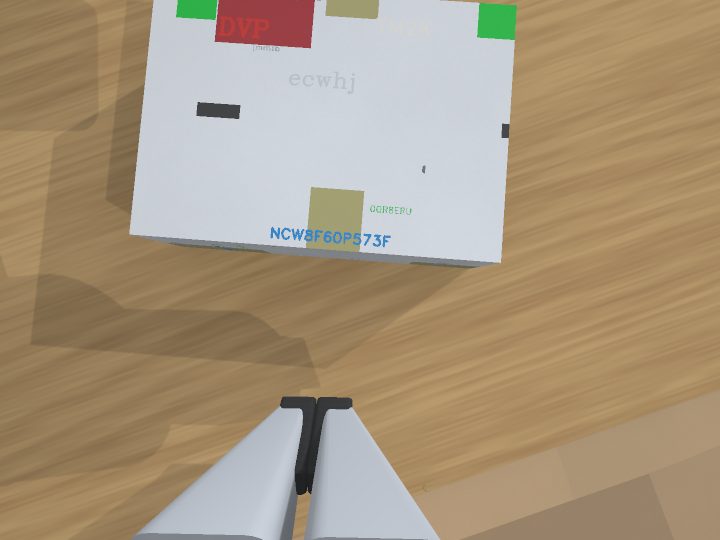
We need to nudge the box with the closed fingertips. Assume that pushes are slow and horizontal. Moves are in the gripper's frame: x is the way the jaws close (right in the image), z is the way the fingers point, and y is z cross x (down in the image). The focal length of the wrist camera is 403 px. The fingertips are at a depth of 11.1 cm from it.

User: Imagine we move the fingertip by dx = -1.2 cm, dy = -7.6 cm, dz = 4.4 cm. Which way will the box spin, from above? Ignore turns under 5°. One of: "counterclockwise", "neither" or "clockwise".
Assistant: clockwise
